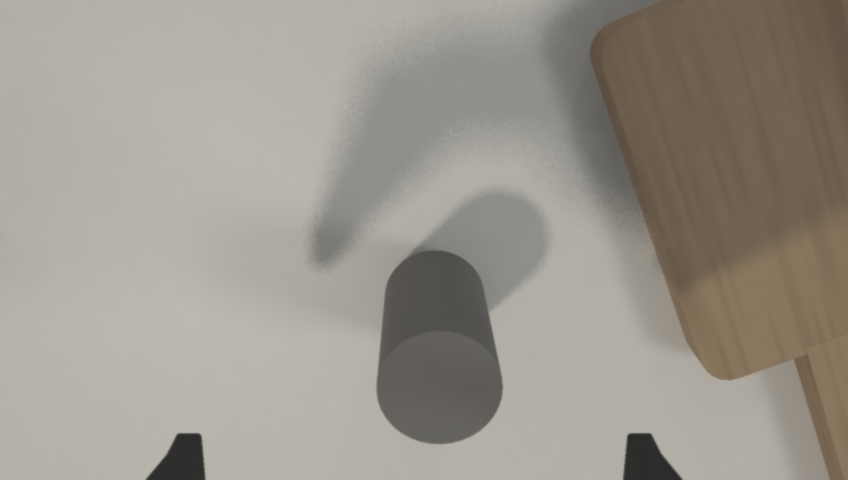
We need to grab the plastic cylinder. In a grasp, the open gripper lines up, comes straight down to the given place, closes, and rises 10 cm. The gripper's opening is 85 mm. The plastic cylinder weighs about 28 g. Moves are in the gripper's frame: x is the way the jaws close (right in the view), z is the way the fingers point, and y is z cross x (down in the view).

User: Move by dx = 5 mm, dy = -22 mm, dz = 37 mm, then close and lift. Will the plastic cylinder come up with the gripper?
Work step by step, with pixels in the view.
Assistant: Open fingertips: (255, 289) and (614, 289)
Their height above the table: 31 mm
Way in: clear.
The fingers overlap it by 21 mm from their tips.
They only catch its edge, so the first finger pushes it aside.
Answer: No.
